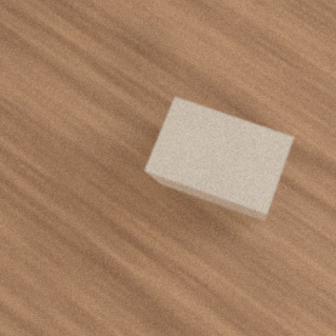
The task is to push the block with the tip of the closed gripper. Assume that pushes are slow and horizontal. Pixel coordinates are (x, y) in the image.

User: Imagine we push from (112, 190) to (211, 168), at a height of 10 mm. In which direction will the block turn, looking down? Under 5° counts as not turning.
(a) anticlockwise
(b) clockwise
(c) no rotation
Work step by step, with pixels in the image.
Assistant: In the image, it goes mostly right.
The center of mass is at (222, 162).
The push's line passes through the center of mass.
Pushing right, through the center of mass, slides it with almost no turn.
Answer: c
